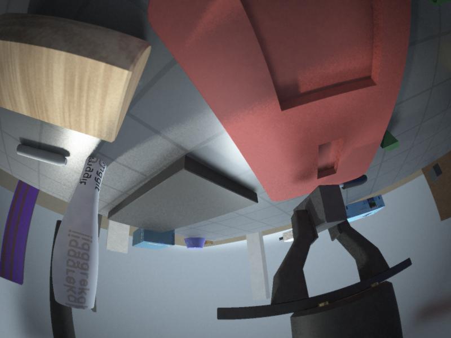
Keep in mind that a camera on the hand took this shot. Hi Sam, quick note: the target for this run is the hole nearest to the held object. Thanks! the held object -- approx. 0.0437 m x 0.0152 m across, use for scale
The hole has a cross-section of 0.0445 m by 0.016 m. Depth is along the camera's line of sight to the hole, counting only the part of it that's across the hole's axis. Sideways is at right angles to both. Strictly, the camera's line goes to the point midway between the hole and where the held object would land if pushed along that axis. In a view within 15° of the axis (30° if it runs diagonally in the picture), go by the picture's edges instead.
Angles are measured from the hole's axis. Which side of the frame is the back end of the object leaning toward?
Left
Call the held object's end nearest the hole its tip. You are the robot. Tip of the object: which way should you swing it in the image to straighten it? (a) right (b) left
b
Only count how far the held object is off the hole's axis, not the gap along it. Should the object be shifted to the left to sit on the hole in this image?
No
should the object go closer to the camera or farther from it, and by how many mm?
closer to the camera, 12.5 mm
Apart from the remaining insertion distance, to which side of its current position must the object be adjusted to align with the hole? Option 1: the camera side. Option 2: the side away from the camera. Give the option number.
1
